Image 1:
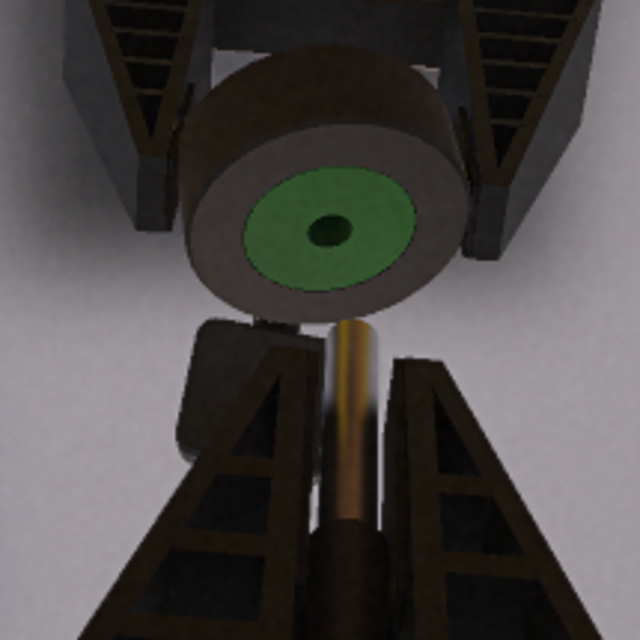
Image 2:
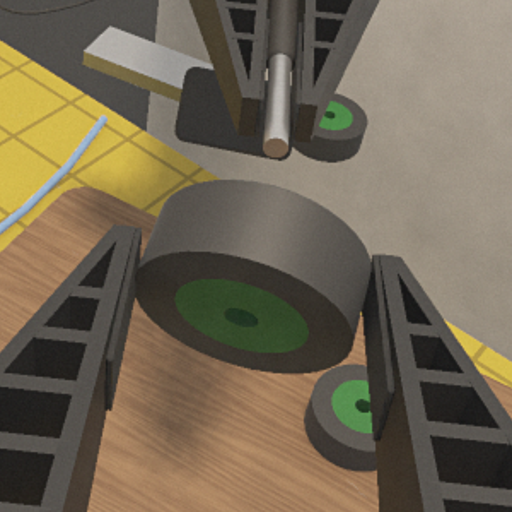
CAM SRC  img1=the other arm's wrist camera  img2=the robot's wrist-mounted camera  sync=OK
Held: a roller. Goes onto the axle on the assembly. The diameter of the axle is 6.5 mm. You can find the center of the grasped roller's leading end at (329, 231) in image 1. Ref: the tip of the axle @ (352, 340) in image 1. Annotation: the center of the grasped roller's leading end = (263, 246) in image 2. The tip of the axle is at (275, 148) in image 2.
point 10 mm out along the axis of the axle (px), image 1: (354, 295)
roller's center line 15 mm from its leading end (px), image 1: (316, 165)
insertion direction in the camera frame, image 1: [-0.05, 0.62, -0.78]
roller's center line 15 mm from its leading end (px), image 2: (244, 308)
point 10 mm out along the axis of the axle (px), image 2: (274, 173)
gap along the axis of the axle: 0.0522 m
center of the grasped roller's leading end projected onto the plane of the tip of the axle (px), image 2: (272, 93)
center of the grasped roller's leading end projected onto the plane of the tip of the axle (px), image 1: (318, 442)
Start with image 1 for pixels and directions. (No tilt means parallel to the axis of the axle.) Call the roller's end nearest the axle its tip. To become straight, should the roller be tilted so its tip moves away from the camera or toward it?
It should be tilted so its tip moves toward the camera.
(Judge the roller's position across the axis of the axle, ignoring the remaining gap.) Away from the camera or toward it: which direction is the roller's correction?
Toward the camera.
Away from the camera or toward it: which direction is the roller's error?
Away from the camera.
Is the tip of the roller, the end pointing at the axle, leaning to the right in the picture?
Yes
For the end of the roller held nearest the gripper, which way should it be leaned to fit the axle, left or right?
right
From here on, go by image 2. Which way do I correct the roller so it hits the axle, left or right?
right
